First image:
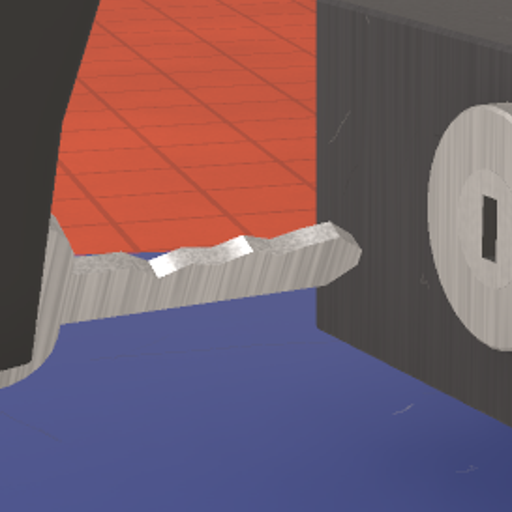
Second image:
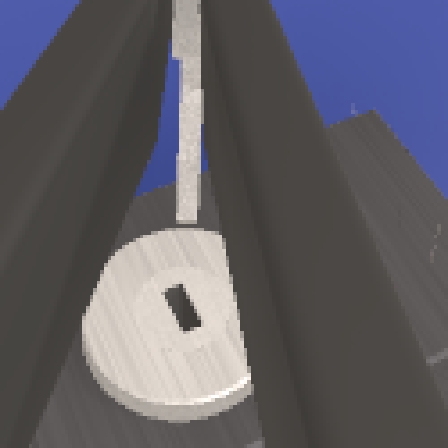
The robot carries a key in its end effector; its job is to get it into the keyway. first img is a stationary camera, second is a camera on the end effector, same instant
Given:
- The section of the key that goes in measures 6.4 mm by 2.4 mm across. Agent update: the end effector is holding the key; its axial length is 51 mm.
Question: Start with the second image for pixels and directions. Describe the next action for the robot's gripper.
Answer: Roll the key 28° counterclockwise, as seen from its rear end. Then push it straight in.
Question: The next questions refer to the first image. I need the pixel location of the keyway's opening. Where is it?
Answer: (489, 228)
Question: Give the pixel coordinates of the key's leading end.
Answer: (354, 249)
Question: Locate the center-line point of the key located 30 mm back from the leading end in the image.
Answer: (71, 289)
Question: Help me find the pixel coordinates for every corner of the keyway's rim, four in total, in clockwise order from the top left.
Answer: (483, 194), (497, 199), (496, 263), (482, 257)
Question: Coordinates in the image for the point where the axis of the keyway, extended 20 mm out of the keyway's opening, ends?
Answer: (317, 252)
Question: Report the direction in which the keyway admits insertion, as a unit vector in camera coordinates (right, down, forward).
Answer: [0.85, -0.09, 0.52]
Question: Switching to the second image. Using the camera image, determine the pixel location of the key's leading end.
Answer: (187, 217)
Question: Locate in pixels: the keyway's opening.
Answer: (182, 308)
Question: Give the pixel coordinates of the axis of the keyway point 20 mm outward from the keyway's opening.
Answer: (186, 194)
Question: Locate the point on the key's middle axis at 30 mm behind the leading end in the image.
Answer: (193, 26)
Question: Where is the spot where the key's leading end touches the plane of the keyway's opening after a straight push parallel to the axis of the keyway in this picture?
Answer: (184, 304)
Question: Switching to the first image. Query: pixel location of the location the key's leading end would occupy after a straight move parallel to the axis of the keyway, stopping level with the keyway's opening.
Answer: (487, 231)
